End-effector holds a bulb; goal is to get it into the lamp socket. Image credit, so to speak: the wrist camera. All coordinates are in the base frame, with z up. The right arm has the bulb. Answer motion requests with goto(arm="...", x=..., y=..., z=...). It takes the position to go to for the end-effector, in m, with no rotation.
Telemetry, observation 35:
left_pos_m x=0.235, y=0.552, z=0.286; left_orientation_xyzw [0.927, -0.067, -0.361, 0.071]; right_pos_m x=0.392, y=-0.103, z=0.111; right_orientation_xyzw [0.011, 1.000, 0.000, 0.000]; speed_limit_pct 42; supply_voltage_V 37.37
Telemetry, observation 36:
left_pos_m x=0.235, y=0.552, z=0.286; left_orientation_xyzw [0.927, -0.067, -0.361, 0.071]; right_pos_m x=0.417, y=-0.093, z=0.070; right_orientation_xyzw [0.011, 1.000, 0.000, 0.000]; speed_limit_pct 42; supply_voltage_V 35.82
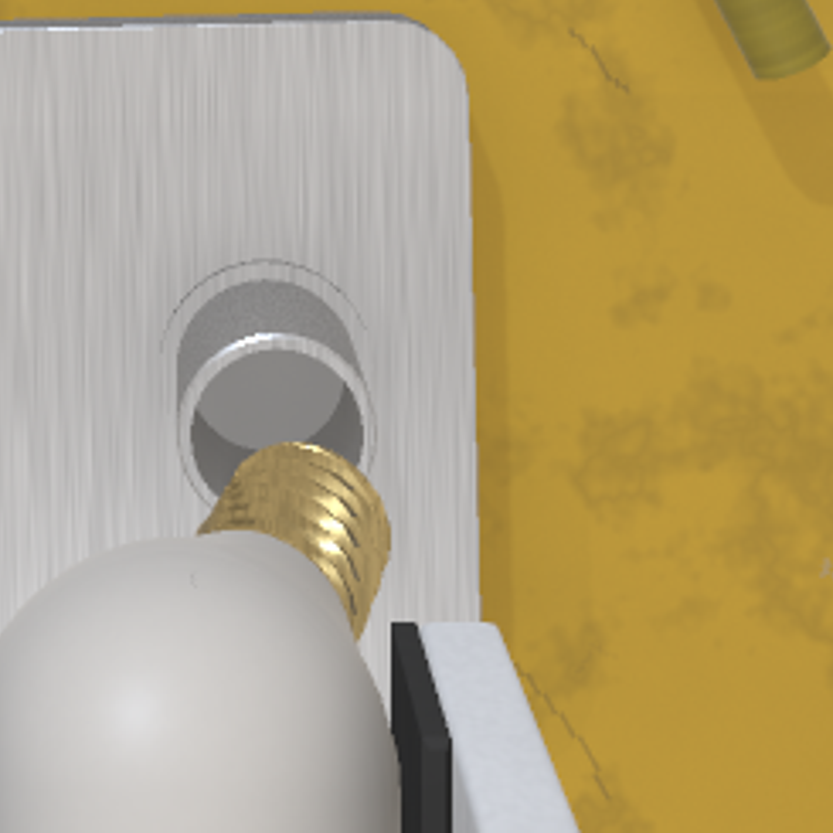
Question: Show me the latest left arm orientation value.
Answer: [0.927, -0.067, -0.361, 0.071]
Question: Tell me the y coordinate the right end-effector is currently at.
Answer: -0.093 m
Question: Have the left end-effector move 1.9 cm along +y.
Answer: goto(arm="left", x=0.235, y=0.571, z=0.286)
